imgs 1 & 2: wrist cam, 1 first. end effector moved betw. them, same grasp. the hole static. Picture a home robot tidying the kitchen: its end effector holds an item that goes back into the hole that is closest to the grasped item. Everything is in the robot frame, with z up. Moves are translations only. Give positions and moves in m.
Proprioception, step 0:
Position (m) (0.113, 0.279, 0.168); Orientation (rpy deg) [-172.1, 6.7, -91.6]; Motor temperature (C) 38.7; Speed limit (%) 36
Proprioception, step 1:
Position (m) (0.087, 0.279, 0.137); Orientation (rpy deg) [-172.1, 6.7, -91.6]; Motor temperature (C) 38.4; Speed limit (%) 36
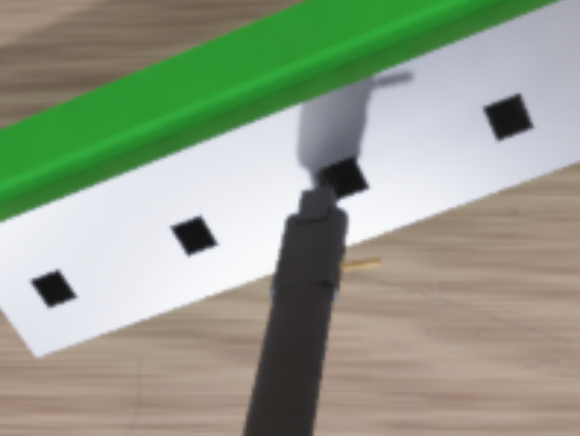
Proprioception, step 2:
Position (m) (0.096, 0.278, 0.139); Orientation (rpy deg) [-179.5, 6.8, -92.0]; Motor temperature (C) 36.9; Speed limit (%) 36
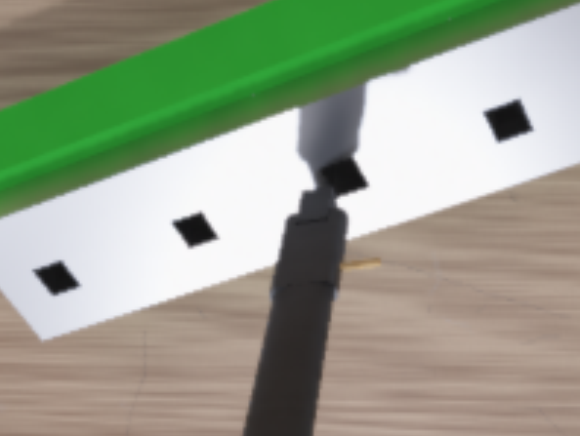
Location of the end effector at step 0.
(0.113, 0.279, 0.168)
